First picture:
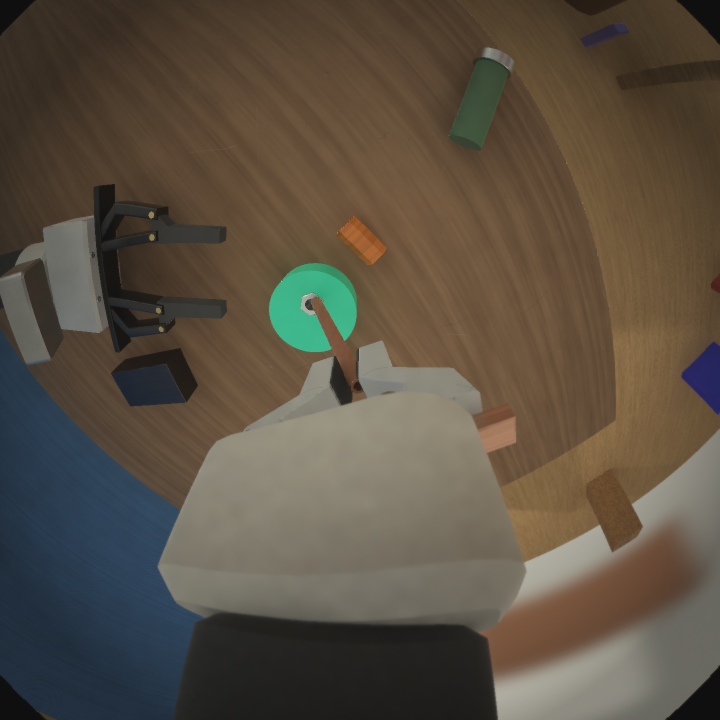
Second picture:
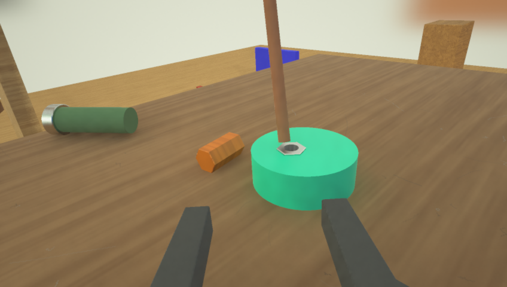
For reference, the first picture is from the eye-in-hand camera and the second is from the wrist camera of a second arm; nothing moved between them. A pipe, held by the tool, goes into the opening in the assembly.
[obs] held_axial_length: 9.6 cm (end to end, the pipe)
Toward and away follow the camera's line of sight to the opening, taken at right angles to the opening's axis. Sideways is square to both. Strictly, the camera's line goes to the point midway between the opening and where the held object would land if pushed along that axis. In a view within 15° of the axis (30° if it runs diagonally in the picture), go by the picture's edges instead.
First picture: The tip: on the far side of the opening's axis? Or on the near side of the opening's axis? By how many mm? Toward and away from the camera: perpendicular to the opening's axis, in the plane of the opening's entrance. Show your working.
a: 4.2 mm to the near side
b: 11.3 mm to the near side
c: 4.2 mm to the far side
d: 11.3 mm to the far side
The first picture: tip at (316, 301), opening at (311, 304)
The second picture: tip at (284, 141), opening at (291, 147)
Let g be the gap along the axis, d the offset away from the first picture's camera, and s the offset to the right in the first picture
s ≈ 2.2 mm
In the first picture it looks -2.9 mm out along the axis: 0.39 g + 0.92 d - 0.01 s = -2.9
In the second picture it looks 3.6 mm out along the axis: 0.89 g - 0.07 d + 0.45 s = 3.6
Solving: g = 2.6 mm, d = -4.2 mm
Final answer: a
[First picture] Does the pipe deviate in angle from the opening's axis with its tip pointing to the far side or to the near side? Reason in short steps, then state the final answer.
Tip at (316, 301)
50 mm back along its center line: (332, 333)
If it were straight, that would be at (302, 337)
The difference has a component of 12.2 px to the near side
At about 1.77 px/mm, that's 12.2 / 1.77 = 6.9 mm
Its tail end leans asin(6.9 / 50) = 8° that way, so its tip points to the far side
Final answer: Far side
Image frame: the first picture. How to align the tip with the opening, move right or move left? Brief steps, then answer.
Tip at (316, 301), opening at (311, 304)
Gap along the axis ≈ 2.6 mm
Pushed straight in, it lands at (316, 300)
Its miss has a component of 3.3 px right
Scale that way ≈ 1.51 px/mm
Offset = 3.3 / 1.51 = 2.2 mm
Final answer: Left
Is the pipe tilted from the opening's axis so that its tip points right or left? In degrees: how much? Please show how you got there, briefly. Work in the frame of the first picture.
Tip at (316, 301)
50 mm back along its center line: (332, 333)
If it were straight, that would be at (302, 337)
The difference has a component of 26.0 px right
At about 2.0 px/mm, that's 26.0 / 2.0 = 13.0 mm
Its tail end leans asin(13.0 / 50) = 15° that way, so its tip points left
Final answer: 15° left
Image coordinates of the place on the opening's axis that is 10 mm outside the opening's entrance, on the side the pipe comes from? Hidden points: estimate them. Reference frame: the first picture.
(309, 310)
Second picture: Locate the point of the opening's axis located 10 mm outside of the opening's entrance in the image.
(291, 131)
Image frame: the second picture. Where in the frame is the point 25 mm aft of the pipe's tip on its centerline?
(279, 97)
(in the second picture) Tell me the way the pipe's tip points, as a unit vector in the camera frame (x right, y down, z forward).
[0.12, 0.98, 0.16]
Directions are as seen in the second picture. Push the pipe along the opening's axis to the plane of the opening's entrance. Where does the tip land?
(284, 145)
